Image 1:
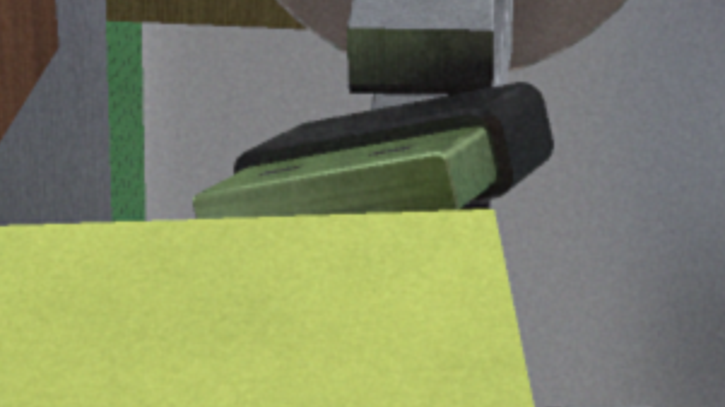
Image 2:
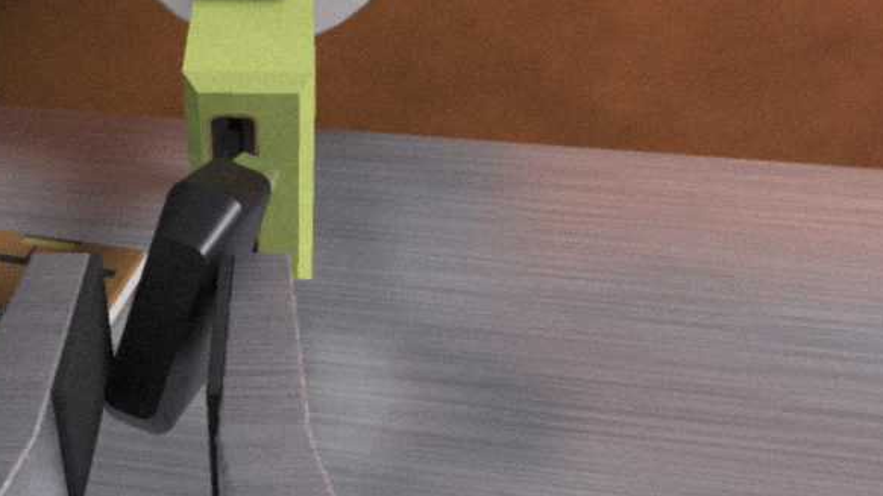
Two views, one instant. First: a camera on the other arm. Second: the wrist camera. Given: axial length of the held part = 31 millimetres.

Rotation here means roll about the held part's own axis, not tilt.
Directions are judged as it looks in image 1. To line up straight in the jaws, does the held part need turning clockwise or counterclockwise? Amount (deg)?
19 deg clockwise
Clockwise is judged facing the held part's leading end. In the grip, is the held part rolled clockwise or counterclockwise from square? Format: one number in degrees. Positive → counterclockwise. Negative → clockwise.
19
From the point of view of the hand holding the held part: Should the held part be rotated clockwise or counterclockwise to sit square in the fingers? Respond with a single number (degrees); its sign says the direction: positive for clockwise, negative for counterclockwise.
-19
